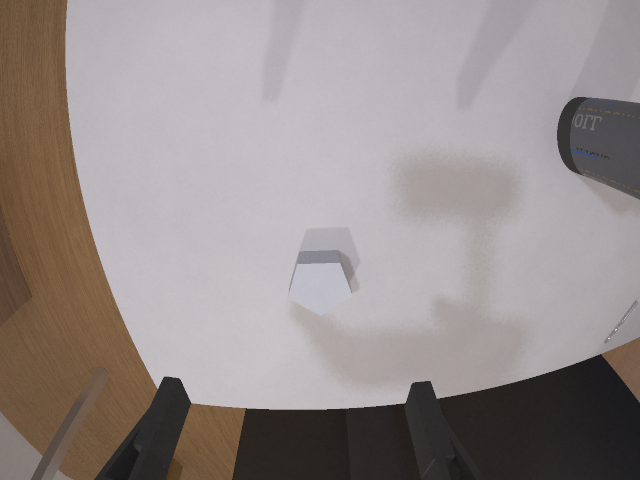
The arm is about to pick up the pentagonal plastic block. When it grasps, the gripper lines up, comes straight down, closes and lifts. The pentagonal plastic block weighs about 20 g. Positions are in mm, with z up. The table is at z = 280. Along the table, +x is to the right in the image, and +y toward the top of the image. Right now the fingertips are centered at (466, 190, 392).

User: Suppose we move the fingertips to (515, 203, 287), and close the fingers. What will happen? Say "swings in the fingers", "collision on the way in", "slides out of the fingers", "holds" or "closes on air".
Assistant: collision on the way in

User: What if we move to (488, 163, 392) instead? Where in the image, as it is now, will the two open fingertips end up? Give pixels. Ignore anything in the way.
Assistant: (245, 430) and (438, 423)

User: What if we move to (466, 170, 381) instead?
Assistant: (204, 399) and (394, 402)

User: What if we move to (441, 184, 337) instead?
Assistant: (179, 319) and (336, 324)

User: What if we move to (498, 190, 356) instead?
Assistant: (271, 338) and (450, 332)

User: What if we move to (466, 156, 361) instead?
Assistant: (219, 387) and (384, 389)

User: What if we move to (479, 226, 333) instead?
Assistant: (233, 250) and (414, 249)

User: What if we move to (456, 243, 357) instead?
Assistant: (164, 238) and (380, 236)

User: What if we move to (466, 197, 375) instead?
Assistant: (193, 351) and (402, 354)
